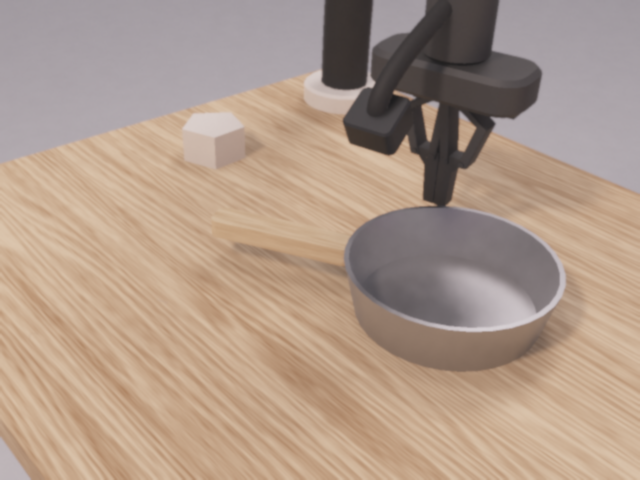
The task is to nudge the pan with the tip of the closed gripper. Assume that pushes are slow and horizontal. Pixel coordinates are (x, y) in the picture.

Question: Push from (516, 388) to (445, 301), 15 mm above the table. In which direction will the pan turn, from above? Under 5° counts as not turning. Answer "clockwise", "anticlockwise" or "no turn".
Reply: no turn
